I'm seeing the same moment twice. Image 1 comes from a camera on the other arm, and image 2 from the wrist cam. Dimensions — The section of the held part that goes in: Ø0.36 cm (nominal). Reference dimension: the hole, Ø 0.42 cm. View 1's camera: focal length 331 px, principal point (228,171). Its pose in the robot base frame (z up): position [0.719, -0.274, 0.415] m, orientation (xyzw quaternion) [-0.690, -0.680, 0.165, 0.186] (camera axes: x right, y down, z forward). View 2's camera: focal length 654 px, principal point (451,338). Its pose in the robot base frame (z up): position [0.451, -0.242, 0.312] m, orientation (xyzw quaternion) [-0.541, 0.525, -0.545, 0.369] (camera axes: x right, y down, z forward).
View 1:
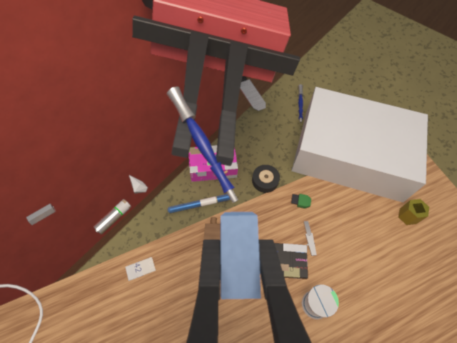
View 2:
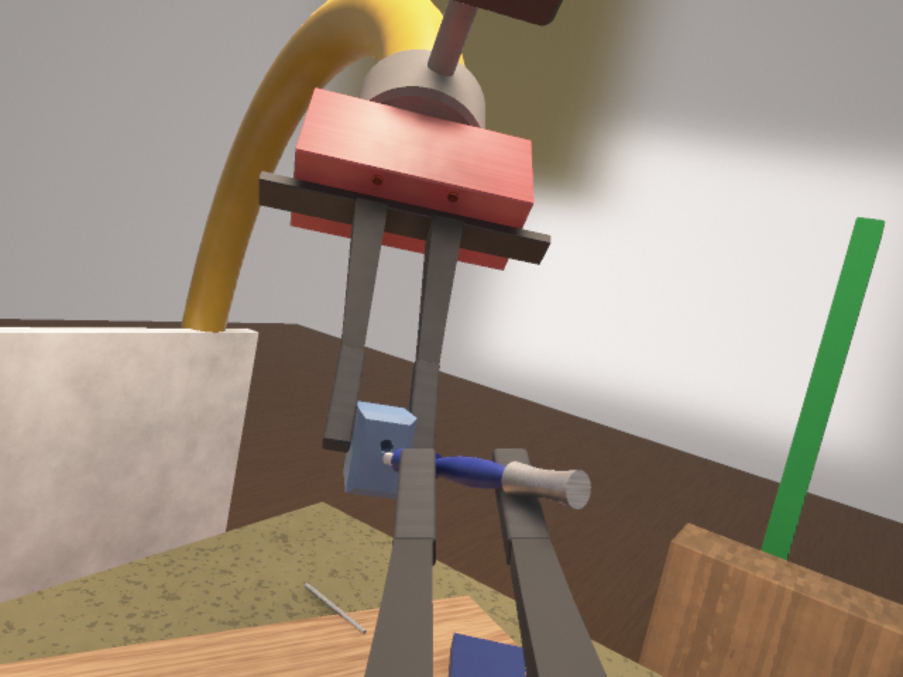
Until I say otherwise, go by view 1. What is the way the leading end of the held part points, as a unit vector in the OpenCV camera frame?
[0.49, 0.86, -0.14]
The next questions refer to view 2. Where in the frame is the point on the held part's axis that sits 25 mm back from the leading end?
(438,466)
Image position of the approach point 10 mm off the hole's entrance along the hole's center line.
(389,450)
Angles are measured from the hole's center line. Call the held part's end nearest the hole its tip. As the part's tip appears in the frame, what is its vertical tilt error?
Tip tilted down
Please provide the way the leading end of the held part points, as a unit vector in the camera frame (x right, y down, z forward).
[-0.64, 0.05, 0.76]
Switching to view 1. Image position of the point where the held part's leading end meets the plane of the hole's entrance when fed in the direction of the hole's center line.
(235,215)
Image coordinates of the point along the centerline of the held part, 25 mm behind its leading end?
(213,163)
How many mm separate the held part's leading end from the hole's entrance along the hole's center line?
7.9 mm
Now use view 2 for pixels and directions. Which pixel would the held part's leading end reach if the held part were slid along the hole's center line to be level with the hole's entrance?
(385,454)
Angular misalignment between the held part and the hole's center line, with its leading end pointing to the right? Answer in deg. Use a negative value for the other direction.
-30
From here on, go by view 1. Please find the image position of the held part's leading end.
(235,201)
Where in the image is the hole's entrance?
(236,214)
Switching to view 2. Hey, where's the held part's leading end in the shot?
(387,458)
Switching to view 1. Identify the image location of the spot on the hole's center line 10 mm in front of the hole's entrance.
(235,196)
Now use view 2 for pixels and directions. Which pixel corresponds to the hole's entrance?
(386,446)
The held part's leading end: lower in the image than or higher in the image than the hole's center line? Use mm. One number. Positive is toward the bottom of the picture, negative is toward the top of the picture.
2.6
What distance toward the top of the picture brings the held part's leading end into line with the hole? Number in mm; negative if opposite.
2.6
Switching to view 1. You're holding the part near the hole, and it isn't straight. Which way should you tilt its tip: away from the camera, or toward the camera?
toward
